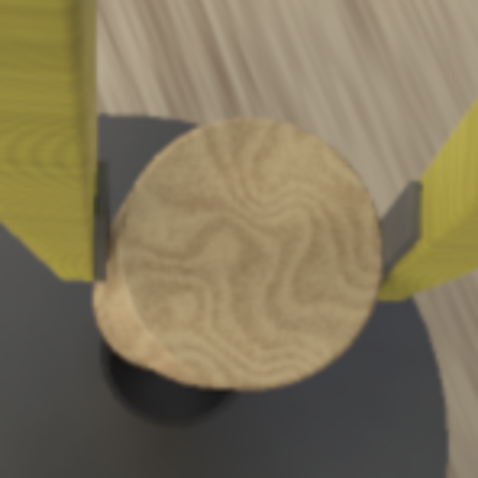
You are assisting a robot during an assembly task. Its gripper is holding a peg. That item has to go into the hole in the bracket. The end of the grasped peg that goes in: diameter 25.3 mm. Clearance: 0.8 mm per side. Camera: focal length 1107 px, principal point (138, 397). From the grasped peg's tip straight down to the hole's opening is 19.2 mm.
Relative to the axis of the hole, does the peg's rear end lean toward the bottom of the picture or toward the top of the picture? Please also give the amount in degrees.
11° down
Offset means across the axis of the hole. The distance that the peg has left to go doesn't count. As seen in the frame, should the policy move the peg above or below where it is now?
Below
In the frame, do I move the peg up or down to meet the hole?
down
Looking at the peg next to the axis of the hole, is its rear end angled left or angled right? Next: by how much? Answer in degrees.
4° right
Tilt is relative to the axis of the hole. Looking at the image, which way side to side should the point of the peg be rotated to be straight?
Right
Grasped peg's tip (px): (162, 299)
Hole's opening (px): (175, 353)
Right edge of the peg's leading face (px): (230, 300)
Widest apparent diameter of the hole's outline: 135 px
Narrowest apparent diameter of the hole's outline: 131 px
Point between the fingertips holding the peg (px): (231, 267)
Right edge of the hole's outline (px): (242, 353)
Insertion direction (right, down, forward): [-0.03, 0.17, 0.99]
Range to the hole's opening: 22.1 cm
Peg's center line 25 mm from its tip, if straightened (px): (171, 260)
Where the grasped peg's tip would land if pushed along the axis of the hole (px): (157, 324)
